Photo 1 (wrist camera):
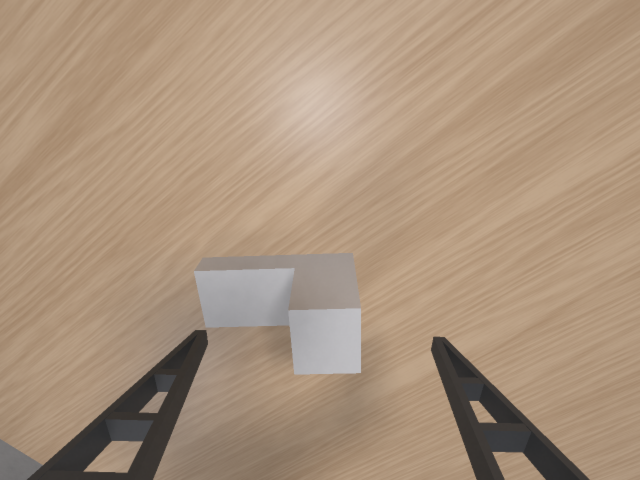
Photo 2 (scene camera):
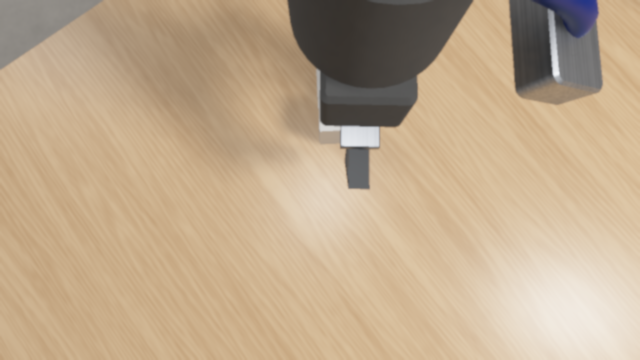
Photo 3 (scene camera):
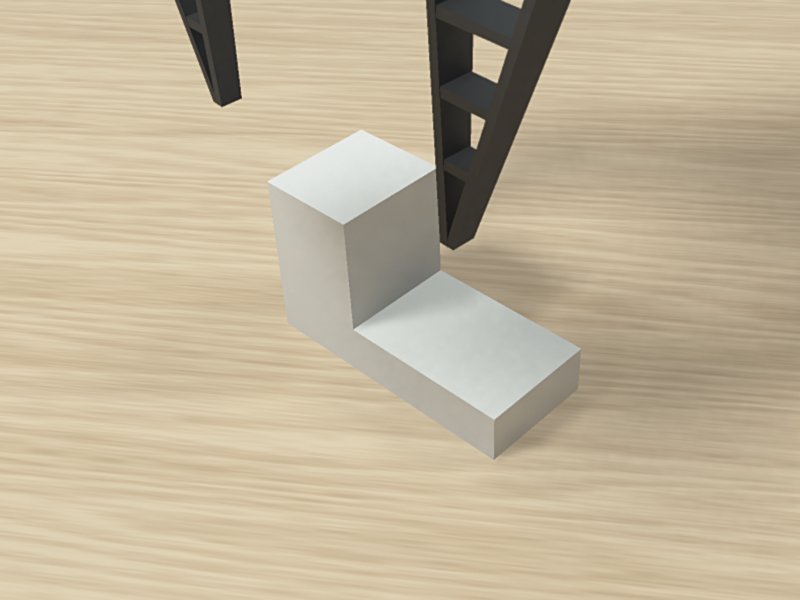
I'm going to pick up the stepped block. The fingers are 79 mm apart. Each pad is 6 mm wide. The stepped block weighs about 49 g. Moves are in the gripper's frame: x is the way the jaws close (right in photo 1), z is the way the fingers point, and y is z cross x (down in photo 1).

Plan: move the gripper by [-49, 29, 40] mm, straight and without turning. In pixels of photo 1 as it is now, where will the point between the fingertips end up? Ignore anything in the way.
[217, 329]

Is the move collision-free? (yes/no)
no
